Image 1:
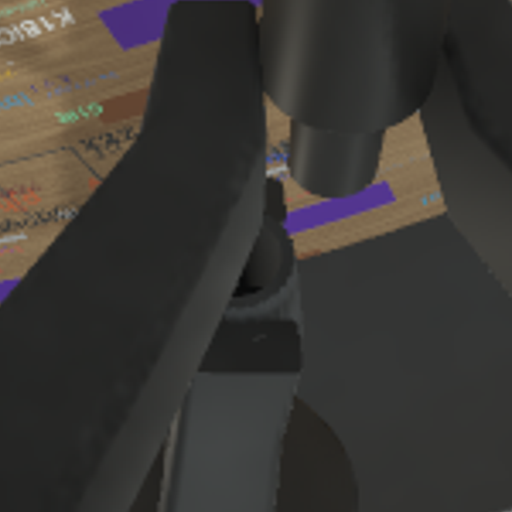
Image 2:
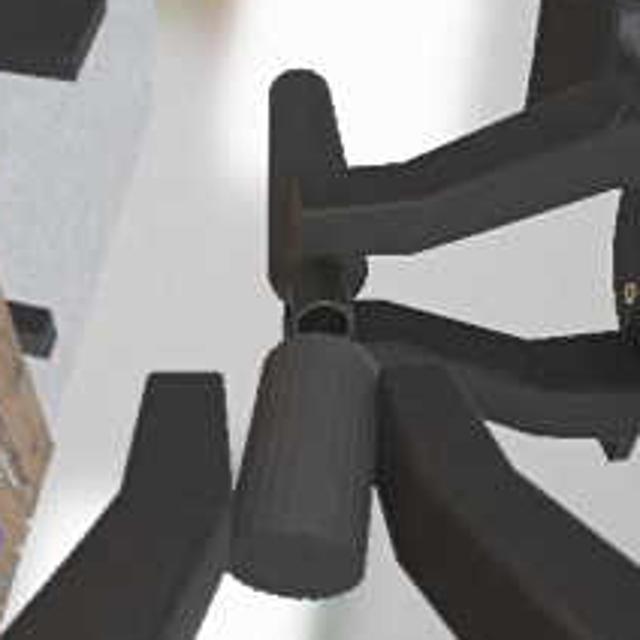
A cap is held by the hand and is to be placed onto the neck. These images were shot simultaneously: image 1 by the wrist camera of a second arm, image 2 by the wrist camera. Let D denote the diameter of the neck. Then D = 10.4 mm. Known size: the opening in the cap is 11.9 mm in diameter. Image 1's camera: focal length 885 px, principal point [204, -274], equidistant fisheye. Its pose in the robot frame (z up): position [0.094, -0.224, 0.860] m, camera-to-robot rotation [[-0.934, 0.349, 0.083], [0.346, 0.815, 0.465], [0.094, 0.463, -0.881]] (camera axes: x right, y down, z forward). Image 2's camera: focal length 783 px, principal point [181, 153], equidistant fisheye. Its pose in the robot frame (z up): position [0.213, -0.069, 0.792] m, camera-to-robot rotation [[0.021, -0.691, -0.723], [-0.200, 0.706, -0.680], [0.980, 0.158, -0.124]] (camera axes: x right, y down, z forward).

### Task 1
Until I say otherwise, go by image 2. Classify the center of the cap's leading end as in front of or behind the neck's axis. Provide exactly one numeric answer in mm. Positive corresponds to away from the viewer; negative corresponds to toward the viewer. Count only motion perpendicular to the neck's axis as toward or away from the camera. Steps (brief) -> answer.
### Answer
Image 2: leading end at [321, 374], neck at [323, 327]
Image 1: leading end at [236, 257], neck at [332, 164]
Let g be the gap along the axis, d the offset away from image 2's camera, and s the offset to the right in image 2
s ≈ -0.8 mm
In image 2 it looks 6.2 mm out along the axis: 0.62 g + 0.79 d = 6.2
In image 1 it looks -10.5 mm across the axis (right is positive): 1.0 d + 0.06 s = -10.5
Solving: g = 23.3 mm, d = -10.5 mm
So: -10.5
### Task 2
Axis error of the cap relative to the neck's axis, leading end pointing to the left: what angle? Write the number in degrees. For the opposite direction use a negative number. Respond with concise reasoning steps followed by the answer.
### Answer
Leading end at [321, 374]
20 mm back along its center line: [302, 501]
If it were straight, that would be at [328, 491]
The difference has a component of 27.0 px to the left
At about 9.0 px/mm, that's 27.0 / 9.0 = 3.0 mm
Its rear end leans asin(3.0 / 20) = 9° that way, so its leading end points to the right
So: -9
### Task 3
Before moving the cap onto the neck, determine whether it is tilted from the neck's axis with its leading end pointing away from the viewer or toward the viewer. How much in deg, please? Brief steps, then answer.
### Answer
Leading end at [321, 374]
20 mm back along its center line: [302, 501]
If it were straight, that would be at [328, 491]
The difference has a component of 10.3 px away from the viewer
At about 5.52 px/mm, that's 10.3 / 5.52 = 1.9 mm
Its rear end leans asin(1.9 / 20) = 5° that way, so its leading end points toward the viewer
So: 5 degrees toward
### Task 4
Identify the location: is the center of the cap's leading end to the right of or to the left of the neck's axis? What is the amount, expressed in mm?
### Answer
0.8 mm left
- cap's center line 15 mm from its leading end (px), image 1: [245, 298]
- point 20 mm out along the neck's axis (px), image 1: [317, 257]
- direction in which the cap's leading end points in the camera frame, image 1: [-0.12, -0.86, -0.51]
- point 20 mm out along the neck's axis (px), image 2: [330, 413]
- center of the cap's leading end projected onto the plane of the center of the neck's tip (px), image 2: [313, 275]
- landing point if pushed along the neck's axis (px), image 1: [241, 150]
